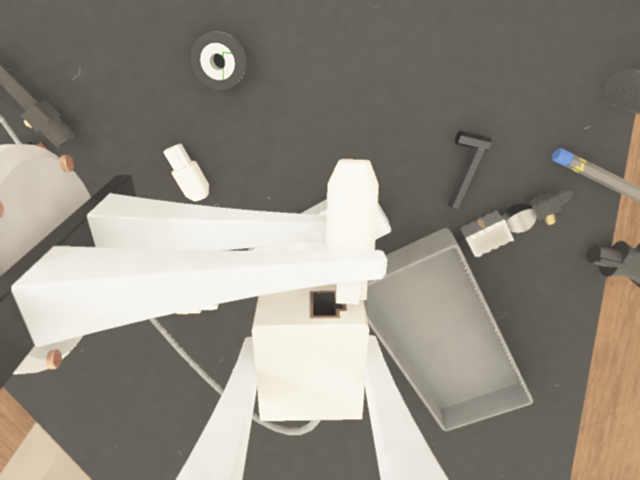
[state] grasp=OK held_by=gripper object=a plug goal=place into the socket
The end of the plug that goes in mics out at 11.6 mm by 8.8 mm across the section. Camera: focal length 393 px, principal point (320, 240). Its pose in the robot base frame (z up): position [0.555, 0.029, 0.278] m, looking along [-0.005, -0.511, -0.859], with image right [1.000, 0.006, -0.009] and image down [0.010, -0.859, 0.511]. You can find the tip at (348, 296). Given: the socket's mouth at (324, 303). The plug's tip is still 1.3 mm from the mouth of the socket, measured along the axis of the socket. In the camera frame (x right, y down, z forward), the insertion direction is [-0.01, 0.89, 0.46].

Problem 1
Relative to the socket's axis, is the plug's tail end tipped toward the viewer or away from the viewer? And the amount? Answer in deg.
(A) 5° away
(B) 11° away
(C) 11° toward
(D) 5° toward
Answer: B

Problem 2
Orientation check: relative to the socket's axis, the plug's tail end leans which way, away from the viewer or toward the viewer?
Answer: away

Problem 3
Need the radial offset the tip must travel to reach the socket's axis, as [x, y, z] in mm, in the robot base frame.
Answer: [-7.3, 0.1, 2.5]

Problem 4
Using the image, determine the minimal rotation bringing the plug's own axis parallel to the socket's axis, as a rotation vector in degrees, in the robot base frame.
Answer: [11, 0, 1]

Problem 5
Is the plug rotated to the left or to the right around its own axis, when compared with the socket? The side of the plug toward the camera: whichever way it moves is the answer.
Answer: left

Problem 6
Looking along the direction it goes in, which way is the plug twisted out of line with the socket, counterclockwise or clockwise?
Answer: It's twisted 8° clockwise out of line.

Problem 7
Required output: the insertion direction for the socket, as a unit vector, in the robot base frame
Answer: [0.00, -1.00, 0.06]

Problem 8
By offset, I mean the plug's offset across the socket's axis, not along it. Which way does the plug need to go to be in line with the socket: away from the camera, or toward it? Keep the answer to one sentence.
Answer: It needs to go toward the camera.

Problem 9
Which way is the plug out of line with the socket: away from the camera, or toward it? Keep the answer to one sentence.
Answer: It is out of line away from the camera.

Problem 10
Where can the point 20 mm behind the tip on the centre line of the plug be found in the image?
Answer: (351, 233)

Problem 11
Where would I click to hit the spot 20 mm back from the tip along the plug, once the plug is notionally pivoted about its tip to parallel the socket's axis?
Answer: (350, 238)

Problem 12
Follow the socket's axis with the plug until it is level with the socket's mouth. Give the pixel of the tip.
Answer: (348, 299)
